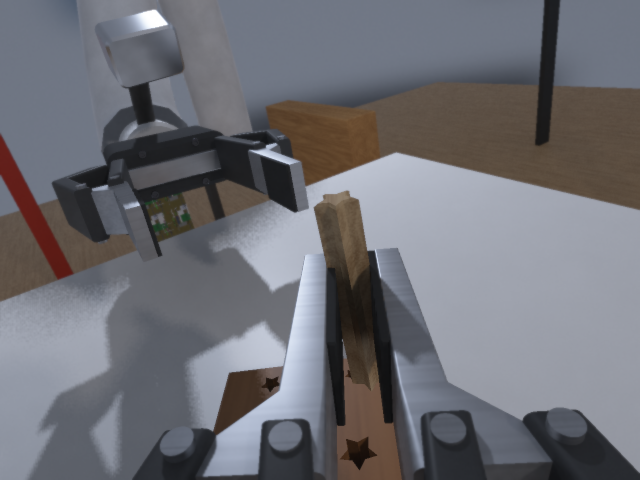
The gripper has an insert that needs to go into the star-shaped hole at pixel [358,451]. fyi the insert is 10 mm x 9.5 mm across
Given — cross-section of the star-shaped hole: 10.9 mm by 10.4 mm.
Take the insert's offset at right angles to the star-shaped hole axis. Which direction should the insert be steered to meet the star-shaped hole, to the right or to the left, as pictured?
It should be steered to the left.
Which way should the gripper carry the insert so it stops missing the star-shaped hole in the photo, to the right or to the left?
It should carry it to the left.
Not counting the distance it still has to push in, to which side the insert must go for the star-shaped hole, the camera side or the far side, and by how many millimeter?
To the camera side, 7.5 mm.
